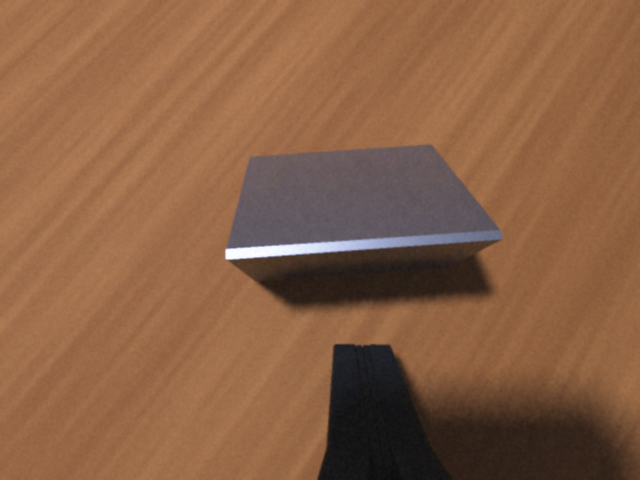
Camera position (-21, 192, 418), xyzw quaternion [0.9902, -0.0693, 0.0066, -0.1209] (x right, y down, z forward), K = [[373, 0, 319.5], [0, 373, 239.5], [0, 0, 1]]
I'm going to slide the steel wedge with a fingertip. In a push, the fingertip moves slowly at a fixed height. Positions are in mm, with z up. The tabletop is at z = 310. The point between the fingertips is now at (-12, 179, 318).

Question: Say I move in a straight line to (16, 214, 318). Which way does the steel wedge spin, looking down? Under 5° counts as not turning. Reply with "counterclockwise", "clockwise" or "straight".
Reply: counterclockwise

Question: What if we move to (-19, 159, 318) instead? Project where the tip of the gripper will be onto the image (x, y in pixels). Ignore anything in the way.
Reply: (347, 471)

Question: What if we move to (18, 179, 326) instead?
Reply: (492, 364)
